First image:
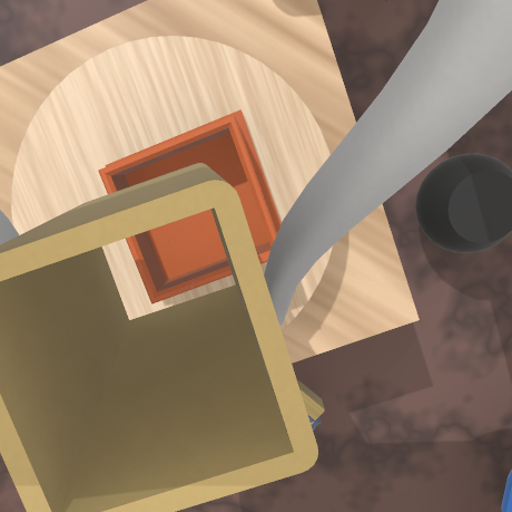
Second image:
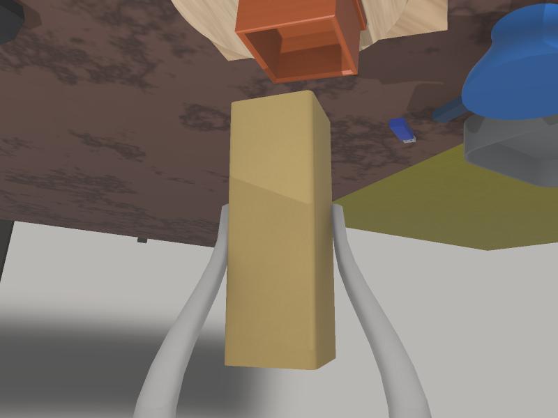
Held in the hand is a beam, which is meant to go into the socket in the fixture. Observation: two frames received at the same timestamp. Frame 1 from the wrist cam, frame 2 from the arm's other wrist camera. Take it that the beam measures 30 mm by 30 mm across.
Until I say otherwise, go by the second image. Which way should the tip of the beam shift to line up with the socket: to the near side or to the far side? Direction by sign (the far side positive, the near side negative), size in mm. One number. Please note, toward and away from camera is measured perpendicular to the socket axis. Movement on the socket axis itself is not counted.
-7
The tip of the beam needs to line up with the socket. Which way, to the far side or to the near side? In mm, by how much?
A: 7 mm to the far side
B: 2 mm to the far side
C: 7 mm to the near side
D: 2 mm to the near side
C
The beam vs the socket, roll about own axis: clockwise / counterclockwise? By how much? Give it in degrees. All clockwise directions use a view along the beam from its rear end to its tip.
Clockwise, 2 degrees
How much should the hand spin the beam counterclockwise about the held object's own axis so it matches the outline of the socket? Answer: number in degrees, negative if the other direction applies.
2
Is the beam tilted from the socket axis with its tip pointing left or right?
Left
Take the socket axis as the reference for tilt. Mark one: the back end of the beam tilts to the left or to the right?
right
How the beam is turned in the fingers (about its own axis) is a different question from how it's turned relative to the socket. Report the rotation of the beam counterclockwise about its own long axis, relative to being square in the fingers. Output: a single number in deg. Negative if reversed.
19
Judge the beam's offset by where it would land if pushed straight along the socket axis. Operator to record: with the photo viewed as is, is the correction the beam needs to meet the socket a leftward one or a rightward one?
Rightward
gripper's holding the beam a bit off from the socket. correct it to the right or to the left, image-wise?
to the right
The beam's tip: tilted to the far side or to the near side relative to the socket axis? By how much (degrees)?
Near side, 1 degree
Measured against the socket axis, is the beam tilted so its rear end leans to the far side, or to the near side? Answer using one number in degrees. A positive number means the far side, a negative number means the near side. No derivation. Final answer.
1
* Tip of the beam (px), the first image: (163,249)
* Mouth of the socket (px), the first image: (191,213)
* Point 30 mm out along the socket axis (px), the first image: (178,223)
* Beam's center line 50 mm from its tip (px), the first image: (151,295)
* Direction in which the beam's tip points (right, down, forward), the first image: [0.00, -0.26, 0.97]
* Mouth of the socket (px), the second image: (299,54)
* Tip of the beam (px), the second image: (283,113)
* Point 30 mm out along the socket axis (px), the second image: (292,130)
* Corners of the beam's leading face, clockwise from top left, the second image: (228,102), (311,89), (331,123), (260,133)
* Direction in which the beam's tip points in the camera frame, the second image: [0.00, -0.98, 0.20]
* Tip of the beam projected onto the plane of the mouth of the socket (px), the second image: (288,63)
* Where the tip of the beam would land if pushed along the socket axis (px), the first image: (174,239)
